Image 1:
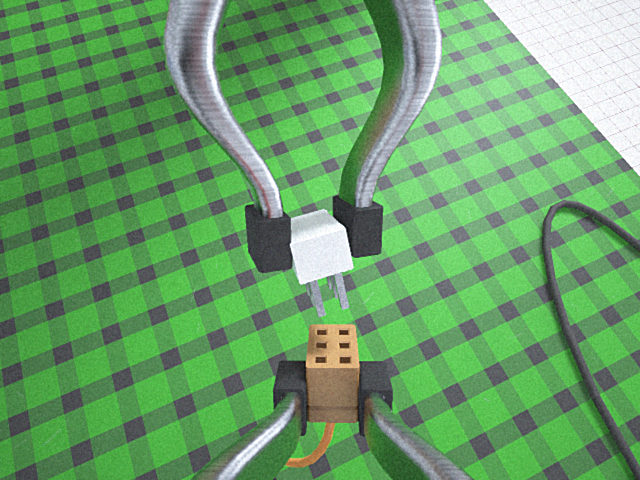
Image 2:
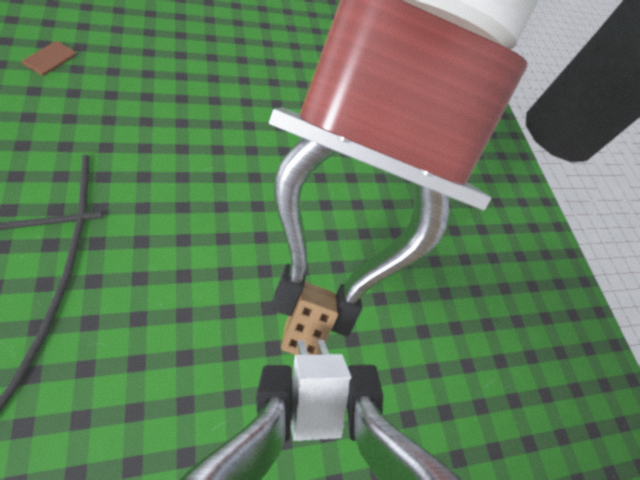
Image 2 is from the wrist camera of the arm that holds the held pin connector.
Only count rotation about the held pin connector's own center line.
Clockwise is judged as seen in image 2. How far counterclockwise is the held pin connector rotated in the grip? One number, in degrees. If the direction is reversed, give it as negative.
-6.8

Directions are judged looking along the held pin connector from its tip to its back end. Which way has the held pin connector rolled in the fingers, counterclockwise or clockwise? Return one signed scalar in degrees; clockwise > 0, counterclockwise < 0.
-6.8

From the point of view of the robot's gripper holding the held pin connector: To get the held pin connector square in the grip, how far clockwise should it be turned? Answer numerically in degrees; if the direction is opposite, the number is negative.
-6.8

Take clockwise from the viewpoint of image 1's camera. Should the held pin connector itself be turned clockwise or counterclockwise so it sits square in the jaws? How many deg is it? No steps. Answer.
counterclockwise, 6.8 degrees
